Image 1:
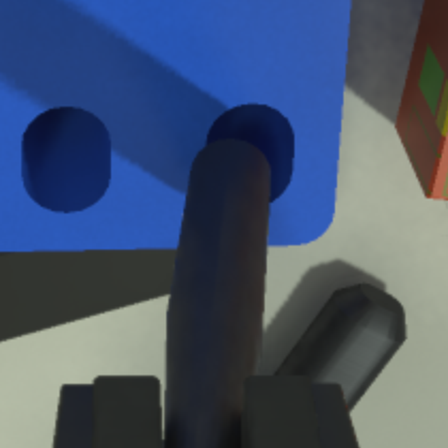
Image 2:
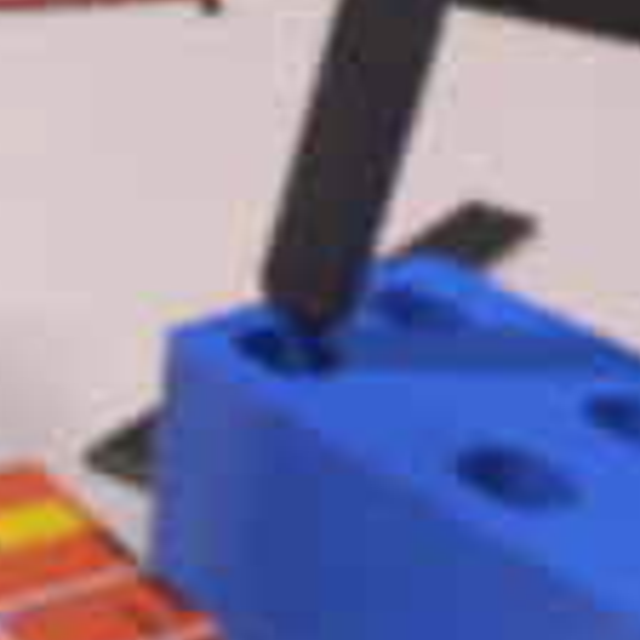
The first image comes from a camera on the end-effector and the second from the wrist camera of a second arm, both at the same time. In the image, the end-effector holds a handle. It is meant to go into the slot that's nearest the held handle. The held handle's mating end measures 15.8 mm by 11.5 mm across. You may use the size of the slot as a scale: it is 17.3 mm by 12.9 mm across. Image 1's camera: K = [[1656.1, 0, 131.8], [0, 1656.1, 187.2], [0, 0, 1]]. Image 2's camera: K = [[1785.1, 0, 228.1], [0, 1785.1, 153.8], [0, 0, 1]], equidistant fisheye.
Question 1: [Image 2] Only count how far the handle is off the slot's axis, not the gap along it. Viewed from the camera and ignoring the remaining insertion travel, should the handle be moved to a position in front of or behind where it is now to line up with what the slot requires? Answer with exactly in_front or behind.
in_front
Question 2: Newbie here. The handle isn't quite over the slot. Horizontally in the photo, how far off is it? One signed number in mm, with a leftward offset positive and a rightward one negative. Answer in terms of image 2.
-1 mm
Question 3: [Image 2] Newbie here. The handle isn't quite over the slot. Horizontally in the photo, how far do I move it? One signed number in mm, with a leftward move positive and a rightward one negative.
+1 mm
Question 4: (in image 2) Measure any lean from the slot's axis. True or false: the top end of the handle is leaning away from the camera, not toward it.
True
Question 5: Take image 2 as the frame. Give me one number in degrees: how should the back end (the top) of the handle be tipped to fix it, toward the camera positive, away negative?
+4°
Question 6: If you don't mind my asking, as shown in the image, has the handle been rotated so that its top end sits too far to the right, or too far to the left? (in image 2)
Its top end sits 9° too far to the right.
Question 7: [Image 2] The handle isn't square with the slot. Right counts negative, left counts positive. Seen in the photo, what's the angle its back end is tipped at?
-9°
